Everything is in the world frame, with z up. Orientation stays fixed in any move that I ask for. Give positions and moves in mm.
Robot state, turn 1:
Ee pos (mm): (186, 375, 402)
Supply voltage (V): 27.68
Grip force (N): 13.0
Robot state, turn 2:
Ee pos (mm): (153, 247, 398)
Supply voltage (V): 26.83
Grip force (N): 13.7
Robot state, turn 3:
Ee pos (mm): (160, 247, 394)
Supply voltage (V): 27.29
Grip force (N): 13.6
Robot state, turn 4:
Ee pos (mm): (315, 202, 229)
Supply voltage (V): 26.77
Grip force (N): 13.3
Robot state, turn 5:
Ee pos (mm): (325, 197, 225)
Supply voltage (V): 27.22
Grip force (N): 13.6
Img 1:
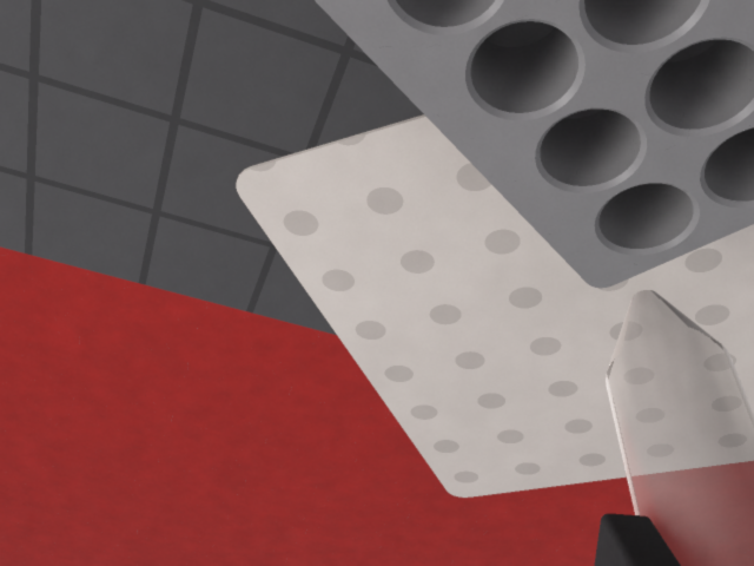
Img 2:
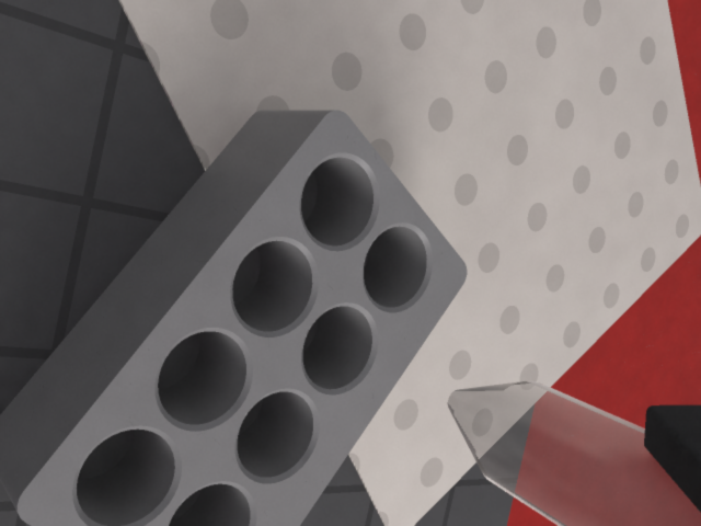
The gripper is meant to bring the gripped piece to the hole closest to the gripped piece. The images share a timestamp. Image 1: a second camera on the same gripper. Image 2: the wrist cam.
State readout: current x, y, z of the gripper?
(325, 197, 225)
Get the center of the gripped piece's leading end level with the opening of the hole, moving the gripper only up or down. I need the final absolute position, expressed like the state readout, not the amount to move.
(325, 197, 160)
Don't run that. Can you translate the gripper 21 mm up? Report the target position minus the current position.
(0, 0, 21)
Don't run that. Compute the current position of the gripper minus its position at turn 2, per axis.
(172, -50, -173)
